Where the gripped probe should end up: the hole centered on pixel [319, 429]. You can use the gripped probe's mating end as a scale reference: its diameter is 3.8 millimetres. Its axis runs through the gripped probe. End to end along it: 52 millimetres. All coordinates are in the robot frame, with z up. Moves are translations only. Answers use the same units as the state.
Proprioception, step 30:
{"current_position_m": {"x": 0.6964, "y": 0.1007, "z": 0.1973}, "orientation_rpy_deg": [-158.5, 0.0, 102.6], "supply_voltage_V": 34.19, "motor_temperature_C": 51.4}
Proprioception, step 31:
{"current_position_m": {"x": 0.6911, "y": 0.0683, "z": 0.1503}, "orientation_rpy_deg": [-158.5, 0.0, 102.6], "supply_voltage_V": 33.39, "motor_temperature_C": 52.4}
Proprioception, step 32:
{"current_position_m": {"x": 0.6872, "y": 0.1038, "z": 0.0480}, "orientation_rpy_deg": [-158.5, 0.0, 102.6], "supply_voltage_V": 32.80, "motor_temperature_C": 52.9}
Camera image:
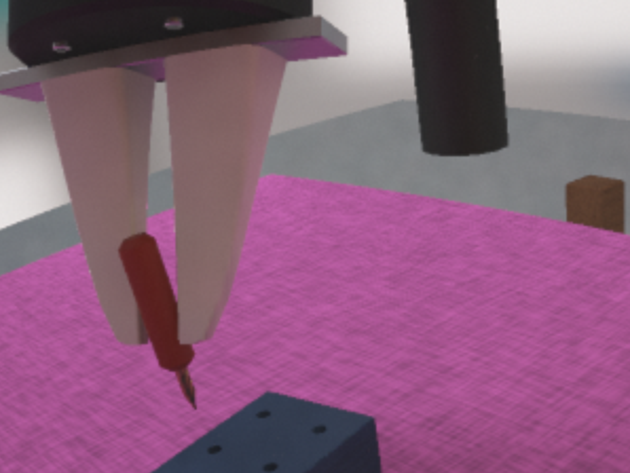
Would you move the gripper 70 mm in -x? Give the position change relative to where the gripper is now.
{"x": -0.0700, "y": 0.0000, "z": 0.0000}
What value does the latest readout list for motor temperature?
52.9 C
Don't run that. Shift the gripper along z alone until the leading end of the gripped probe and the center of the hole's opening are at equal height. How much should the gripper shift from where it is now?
{"x": 0.0000, "y": 0.0000, "z": -0.0075}
